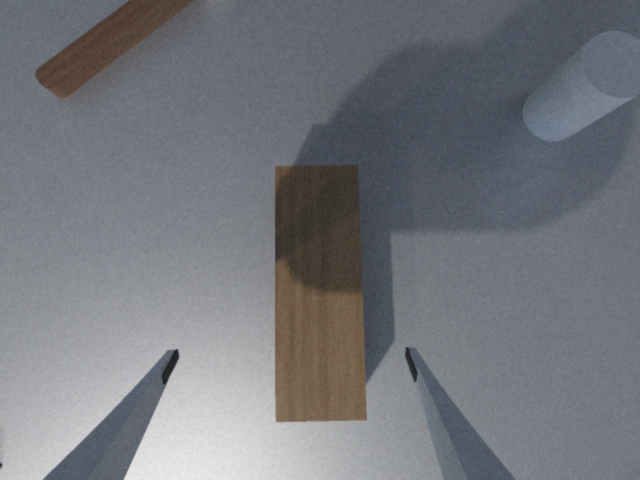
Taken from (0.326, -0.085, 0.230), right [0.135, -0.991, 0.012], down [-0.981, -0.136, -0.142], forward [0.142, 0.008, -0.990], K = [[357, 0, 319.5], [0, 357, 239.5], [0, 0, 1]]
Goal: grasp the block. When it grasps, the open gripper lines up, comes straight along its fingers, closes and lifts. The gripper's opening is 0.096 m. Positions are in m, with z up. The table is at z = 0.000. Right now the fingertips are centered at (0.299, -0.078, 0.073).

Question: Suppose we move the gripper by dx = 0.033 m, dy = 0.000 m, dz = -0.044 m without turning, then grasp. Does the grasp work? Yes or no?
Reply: Yes

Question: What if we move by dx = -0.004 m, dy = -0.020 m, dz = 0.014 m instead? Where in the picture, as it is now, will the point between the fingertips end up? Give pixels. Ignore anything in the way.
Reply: (341, 375)

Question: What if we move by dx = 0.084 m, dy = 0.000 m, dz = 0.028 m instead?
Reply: (320, 138)
